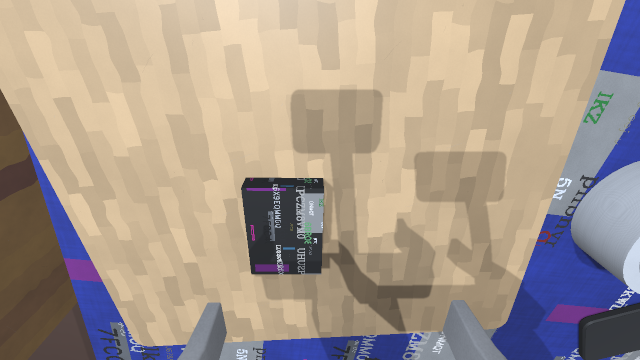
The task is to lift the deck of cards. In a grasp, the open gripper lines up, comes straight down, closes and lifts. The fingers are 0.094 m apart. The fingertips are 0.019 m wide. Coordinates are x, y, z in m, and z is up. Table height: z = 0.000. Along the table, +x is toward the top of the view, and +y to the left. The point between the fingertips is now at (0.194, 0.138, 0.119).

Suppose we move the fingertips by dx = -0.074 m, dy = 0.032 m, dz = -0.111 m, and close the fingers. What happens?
It's held firmly, and lifts cleanly.
